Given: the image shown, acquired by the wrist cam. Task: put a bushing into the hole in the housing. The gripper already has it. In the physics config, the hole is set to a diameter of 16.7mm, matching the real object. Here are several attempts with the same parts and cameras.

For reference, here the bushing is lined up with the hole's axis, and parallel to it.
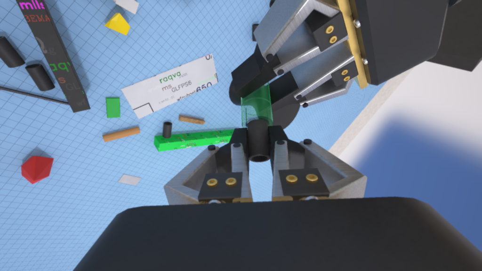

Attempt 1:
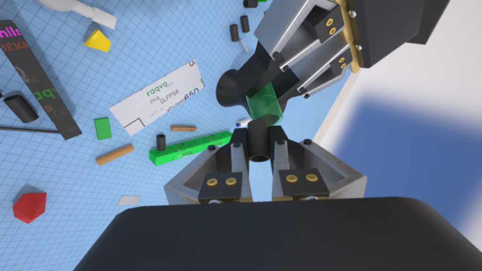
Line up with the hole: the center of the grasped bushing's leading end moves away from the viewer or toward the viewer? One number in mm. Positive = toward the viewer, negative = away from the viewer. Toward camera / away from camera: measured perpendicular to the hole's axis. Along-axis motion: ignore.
-5.0
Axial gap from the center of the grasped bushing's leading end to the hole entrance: 2.7 mm

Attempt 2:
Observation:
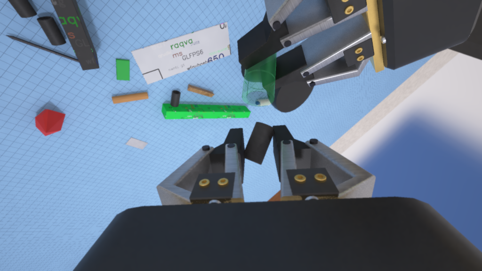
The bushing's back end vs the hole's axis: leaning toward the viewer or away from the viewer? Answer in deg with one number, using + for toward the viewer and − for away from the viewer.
-14
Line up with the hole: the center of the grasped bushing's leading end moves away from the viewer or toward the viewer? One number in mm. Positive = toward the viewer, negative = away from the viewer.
8.4
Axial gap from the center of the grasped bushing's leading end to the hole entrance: 17.6 mm

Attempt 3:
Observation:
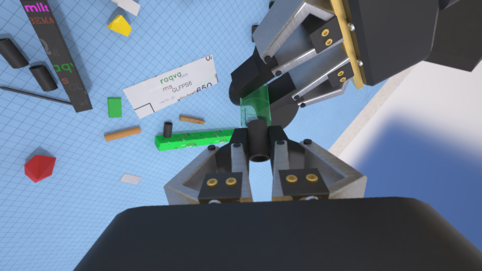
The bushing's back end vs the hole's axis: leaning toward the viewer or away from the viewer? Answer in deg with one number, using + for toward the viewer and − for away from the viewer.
0
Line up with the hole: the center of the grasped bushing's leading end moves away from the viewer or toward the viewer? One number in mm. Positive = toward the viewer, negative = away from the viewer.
-3.8
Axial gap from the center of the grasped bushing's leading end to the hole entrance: 2.9 mm

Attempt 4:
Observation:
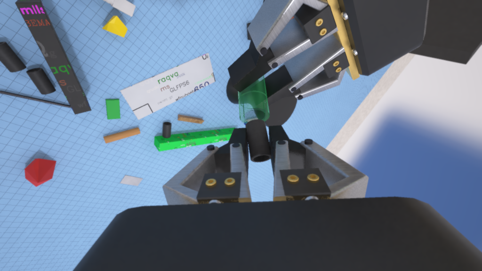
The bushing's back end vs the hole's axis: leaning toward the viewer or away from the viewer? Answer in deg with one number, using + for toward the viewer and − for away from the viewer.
0
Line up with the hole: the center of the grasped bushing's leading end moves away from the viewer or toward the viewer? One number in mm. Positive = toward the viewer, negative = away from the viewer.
-2.5
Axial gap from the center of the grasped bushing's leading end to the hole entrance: 8.7 mm

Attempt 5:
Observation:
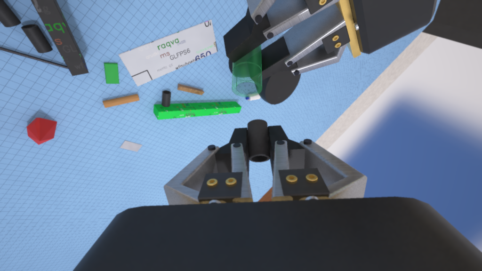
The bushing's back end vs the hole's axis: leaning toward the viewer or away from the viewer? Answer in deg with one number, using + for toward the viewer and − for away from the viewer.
7
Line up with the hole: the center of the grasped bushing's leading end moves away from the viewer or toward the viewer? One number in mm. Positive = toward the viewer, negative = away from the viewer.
5.7
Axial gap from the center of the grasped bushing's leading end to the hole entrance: 27.4 mm

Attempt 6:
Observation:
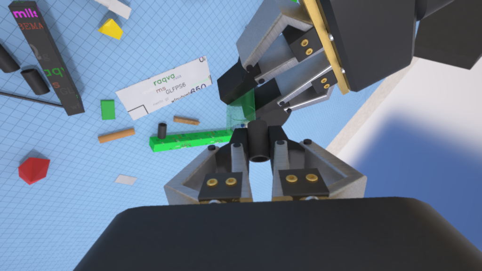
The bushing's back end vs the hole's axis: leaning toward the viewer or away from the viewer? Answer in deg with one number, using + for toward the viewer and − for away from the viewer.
-1
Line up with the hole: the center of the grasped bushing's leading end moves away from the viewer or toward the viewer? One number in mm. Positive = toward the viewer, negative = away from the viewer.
-7.9
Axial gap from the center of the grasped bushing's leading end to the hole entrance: 0.3 mm

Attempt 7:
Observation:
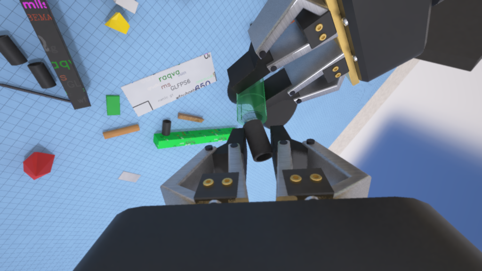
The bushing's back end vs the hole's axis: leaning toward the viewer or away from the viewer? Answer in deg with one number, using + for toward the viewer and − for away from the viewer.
2
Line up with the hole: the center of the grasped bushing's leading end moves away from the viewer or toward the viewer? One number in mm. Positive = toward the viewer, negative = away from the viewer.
-2.6
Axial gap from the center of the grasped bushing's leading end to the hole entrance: 7.0 mm
